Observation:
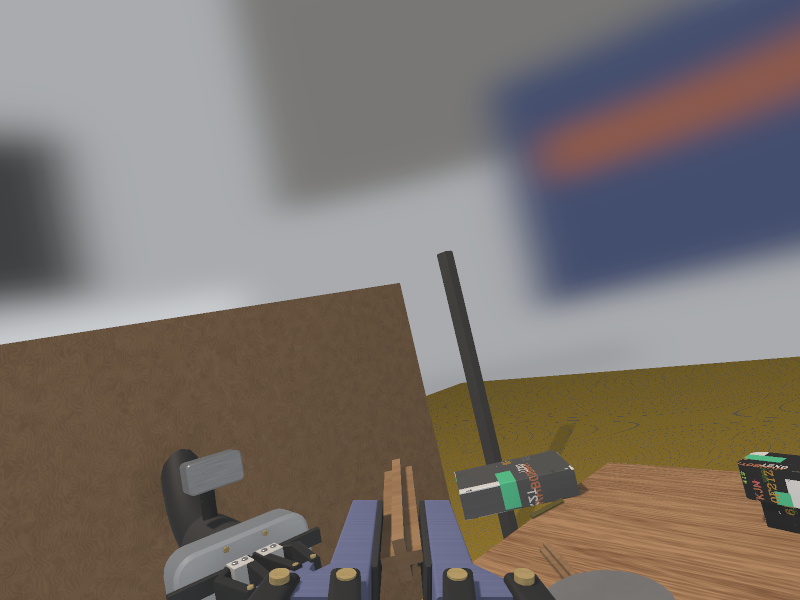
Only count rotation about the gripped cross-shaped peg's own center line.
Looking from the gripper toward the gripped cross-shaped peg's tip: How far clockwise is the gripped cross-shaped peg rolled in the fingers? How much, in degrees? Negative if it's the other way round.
-12.9
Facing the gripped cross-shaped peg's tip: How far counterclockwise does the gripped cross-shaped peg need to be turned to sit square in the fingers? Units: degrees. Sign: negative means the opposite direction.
12.9
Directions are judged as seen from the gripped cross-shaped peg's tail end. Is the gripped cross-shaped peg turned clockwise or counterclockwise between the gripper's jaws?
Counterclockwise
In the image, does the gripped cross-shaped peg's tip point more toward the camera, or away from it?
Away
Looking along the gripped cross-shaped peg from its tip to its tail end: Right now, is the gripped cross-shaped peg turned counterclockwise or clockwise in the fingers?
Clockwise
